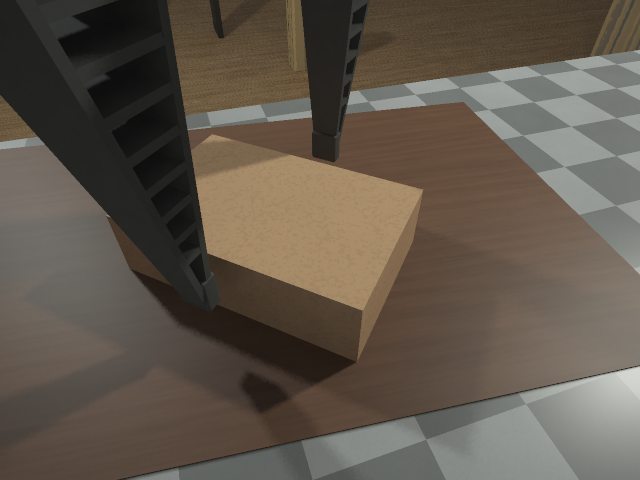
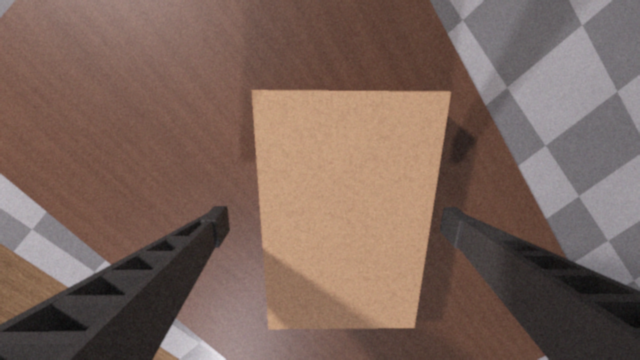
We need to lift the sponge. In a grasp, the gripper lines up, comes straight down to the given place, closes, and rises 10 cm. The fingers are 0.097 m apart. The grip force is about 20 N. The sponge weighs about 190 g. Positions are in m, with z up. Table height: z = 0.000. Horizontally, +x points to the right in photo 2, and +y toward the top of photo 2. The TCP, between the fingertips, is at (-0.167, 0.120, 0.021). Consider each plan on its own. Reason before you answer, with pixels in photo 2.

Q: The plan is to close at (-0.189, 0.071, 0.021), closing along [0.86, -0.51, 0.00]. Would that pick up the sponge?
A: Open fingertips: (202, 265) and (368, 340)
Their height above the table: 0.021 m
Way in: clear.
The fingers overlap it by 0.010 m from their tips.
They meet a corner or a slope.
That's too steep for friction to hold.
Answer: No

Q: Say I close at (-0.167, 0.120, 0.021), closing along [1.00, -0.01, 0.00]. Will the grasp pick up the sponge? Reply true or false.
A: Open fingertips: (229, 218) and (440, 219)
Their height above the table: 0.021 m
Way in: clear.
The fingers overlap it by 0.010 m from their tips.
Width at the pads: 0.070 m
Once gripped, the pads press on it head-on.
Weight: about 190 g
Center of mass: (342, 212), 0.001 m horizontally from the middle of where it's gripped
The pads can hold that.
Answer: true

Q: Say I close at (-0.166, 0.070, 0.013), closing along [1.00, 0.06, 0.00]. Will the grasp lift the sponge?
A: Open fingertips: (245, 299) and (423, 289)
Their height above the table: 0.013 m
Way in: clear.
The fingers overlap it by 0.018 m from their tips.
Width at the pads: 0.071 m
Once gripped, the pads press on it head-on.
Weight: about 190 g
Center of mass: (342, 212), 0.052 m horizontally from the middle of where it's gripped
The pads can hold that.
Answer: Yes

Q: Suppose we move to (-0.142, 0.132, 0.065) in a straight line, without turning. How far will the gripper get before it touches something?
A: Path of the gripper's tip: (336, 218) to (433, 249)
Height above the table: 0.021 m to 0.065 m
Nothing is in the way.
Answer: All the way

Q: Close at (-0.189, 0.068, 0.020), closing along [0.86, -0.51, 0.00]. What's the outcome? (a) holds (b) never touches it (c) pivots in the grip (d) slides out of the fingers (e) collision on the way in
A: Open fingertips: (203, 269) and (368, 342)
Their height above the table: 0.020 m
Way in: clear.
The fingers overlap it by 0.011 m from their tips.
They meet a corner or a slope.
That's too steep for friction to hold.
Answer: d
